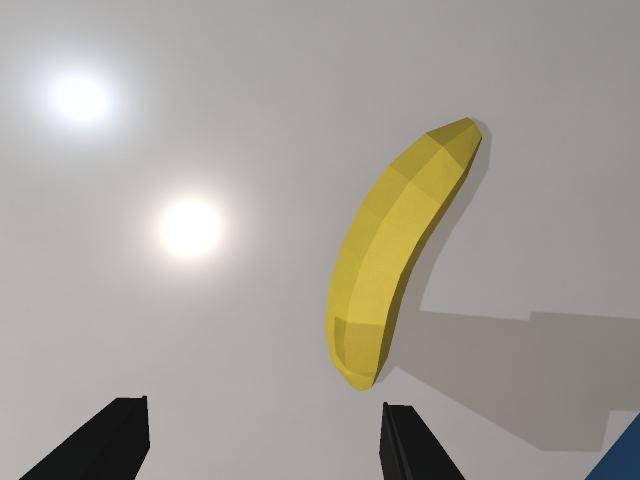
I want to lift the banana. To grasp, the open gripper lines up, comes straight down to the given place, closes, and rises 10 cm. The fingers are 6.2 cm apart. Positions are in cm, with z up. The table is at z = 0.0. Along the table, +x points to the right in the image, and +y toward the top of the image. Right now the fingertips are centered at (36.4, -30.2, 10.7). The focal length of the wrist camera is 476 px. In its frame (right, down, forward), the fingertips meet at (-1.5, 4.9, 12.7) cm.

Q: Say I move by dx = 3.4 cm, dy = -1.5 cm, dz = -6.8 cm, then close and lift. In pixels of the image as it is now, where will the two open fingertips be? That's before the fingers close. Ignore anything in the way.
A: (290, 349) and (439, 354)

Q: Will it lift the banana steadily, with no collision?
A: No.

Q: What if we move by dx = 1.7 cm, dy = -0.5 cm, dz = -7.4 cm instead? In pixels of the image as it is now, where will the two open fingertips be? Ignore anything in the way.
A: (249, 321) and (397, 325)

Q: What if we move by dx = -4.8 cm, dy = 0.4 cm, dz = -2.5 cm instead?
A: (19, 361) and (218, 367)

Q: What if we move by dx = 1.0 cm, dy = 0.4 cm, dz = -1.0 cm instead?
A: (193, 389) and (410, 395)
